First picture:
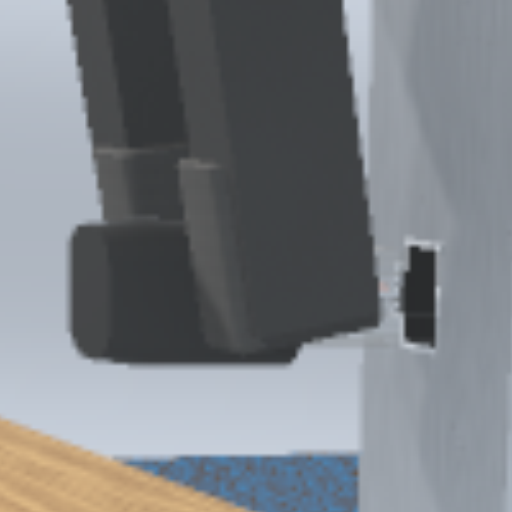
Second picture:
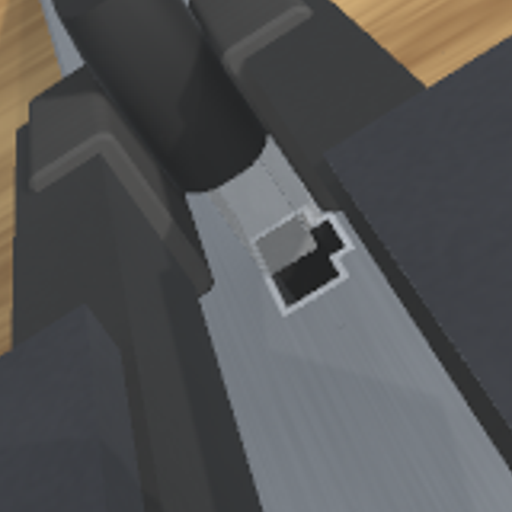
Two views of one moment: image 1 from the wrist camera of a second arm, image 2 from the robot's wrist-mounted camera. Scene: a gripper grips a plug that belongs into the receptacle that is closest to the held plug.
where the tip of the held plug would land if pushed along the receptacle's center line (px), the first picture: (421, 296)
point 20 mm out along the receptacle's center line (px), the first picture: (279, 293)
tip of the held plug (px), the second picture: (276, 231)
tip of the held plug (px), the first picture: (389, 295)
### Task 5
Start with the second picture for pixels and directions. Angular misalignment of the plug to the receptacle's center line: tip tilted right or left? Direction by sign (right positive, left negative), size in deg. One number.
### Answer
-1
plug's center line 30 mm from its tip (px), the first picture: (167, 293)
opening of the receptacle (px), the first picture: (421, 296)
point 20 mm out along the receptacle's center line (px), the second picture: (209, 138)
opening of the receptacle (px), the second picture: (295, 258)
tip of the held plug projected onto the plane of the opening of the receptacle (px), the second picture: (295, 258)
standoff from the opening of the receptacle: 5 mm
